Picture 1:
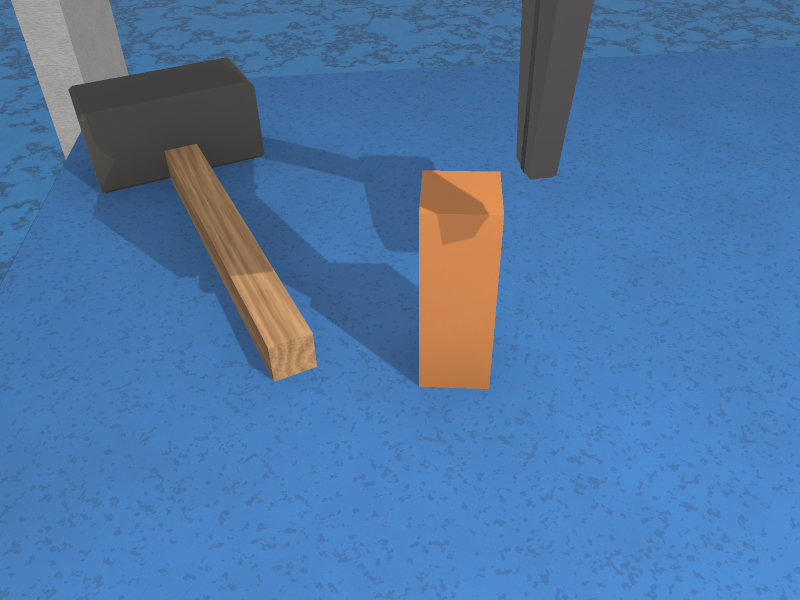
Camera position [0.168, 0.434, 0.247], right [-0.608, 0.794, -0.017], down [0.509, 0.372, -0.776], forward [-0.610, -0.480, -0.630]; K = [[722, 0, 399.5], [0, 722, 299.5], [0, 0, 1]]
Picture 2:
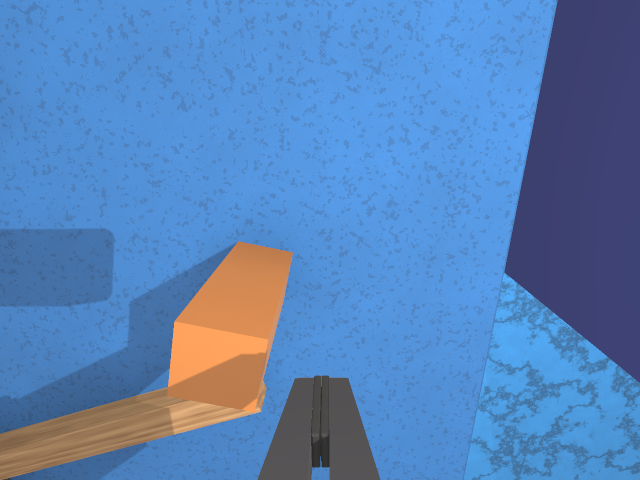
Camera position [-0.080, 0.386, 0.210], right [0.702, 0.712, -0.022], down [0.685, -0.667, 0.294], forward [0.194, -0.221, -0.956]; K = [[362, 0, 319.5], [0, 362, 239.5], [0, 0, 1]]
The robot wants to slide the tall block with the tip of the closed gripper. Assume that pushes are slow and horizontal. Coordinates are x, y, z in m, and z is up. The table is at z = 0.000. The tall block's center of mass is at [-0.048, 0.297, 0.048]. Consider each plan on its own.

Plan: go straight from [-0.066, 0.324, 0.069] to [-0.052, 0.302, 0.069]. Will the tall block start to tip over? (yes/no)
yes

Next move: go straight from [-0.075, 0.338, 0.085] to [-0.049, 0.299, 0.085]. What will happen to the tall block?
It starts to tip over.

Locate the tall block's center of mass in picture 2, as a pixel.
[244, 307]
